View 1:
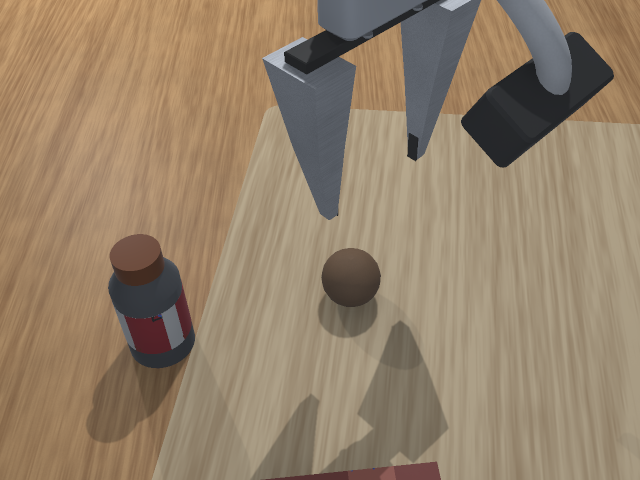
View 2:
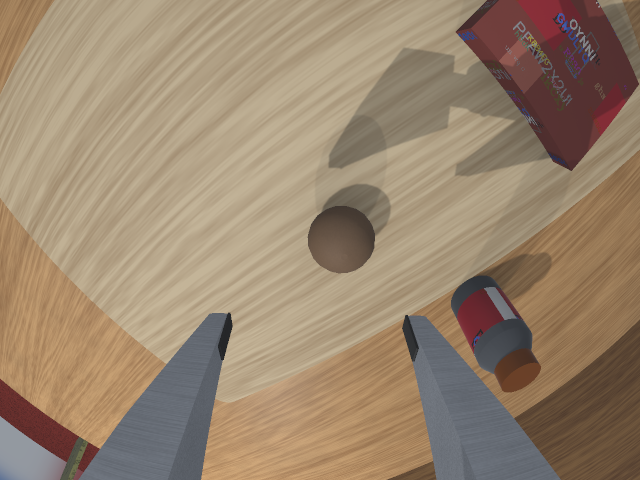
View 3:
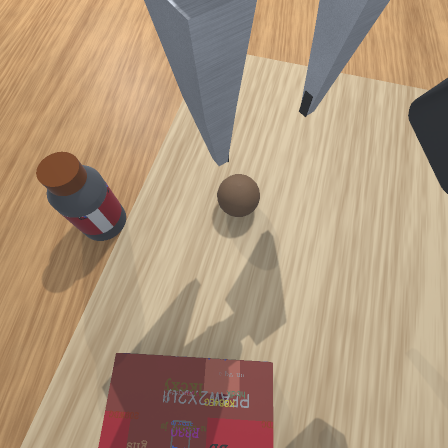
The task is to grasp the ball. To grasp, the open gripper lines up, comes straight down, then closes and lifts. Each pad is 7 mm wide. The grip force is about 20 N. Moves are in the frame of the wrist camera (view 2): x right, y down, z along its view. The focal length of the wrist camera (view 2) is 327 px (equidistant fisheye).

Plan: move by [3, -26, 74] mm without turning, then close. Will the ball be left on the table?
No
